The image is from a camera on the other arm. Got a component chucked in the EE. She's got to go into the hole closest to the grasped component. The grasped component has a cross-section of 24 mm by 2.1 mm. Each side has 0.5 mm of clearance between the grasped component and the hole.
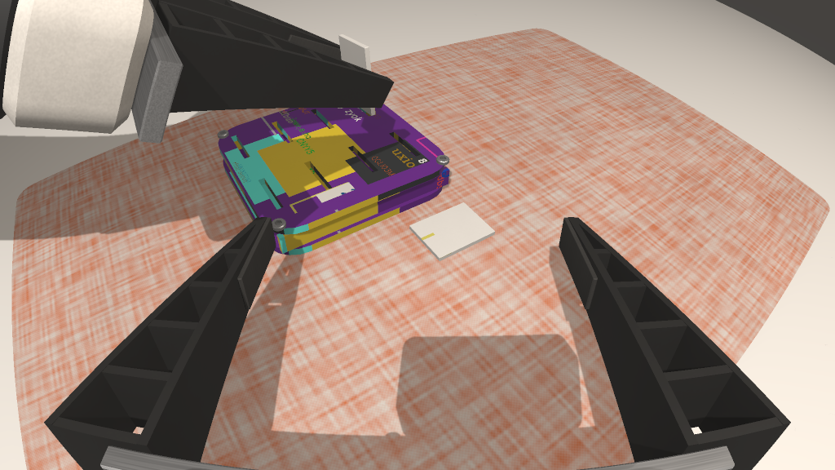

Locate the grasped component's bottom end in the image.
[360, 106]
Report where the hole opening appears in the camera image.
[362, 158]
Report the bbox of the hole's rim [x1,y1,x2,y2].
[347, 145, 378, 172]
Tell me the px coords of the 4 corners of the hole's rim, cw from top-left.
[347, 147], [353, 145], [378, 170], [372, 172]
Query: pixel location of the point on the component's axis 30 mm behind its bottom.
[353, 44]
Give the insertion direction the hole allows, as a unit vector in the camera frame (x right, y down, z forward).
[-0.04, 0.71, 0.70]
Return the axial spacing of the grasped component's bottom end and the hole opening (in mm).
30 mm
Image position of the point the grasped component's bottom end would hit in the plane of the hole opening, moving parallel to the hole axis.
[362, 158]
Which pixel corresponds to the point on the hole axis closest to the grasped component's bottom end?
[360, 106]
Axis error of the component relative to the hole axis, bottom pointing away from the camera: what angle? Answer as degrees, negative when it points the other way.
-2
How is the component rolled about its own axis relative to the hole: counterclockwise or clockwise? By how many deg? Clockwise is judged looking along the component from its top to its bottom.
0°
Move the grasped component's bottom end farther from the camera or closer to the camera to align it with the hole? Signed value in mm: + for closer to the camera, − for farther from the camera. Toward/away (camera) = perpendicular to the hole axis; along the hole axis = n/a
0
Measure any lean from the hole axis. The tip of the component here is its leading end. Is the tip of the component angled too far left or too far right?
Too far right
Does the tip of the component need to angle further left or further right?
Further left
